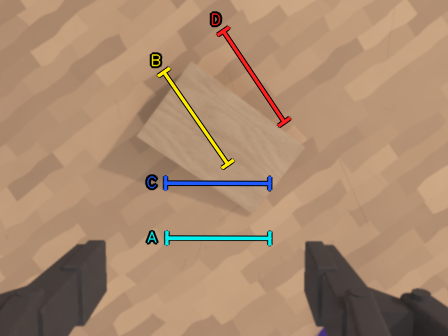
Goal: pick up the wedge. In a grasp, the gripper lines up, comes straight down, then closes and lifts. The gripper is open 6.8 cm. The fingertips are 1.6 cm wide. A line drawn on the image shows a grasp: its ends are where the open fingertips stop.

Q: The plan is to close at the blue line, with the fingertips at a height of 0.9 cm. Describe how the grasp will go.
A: It slips out of the fingers as they lift.
